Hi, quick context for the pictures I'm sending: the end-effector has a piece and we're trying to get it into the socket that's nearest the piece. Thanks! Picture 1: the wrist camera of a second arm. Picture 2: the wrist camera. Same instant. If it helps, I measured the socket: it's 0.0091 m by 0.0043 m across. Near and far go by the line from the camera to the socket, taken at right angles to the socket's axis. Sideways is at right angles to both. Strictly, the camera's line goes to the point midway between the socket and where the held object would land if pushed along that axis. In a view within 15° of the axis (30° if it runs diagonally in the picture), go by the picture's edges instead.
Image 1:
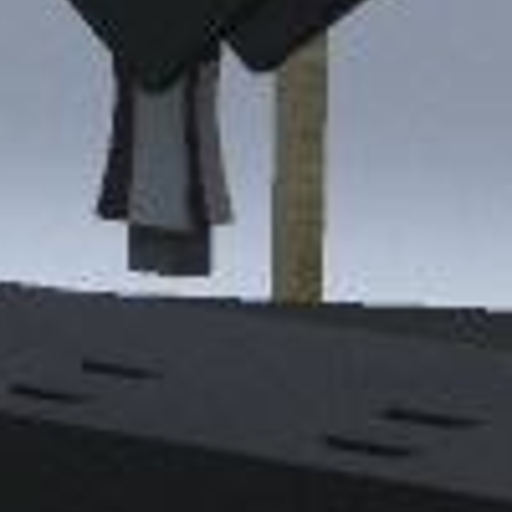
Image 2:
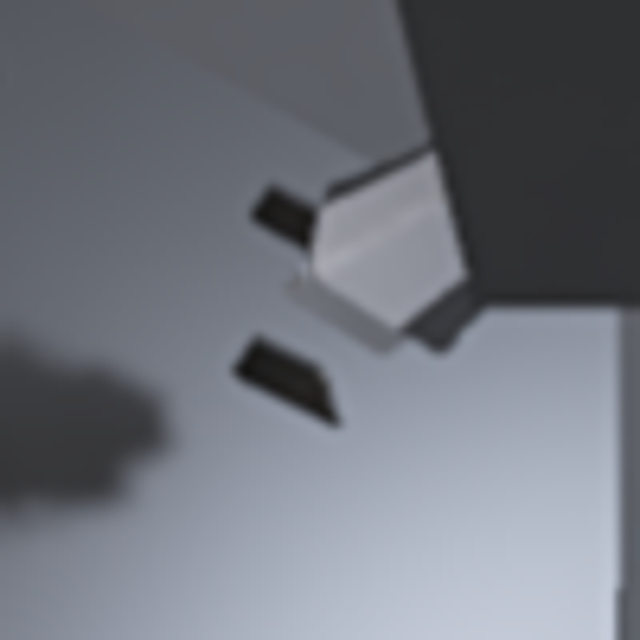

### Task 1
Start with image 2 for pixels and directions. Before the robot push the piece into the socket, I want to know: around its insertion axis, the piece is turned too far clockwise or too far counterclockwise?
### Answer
Too far clockwise
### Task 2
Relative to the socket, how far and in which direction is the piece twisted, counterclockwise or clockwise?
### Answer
It's twisted 5° clockwise.
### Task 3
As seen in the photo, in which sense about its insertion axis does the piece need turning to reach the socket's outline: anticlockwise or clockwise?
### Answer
anticlockwise
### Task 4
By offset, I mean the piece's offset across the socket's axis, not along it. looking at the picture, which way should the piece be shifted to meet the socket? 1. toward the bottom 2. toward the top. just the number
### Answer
1
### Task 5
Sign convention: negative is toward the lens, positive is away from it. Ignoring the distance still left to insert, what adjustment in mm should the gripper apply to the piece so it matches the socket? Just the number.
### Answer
3.5
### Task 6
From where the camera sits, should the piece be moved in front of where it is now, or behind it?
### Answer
behind
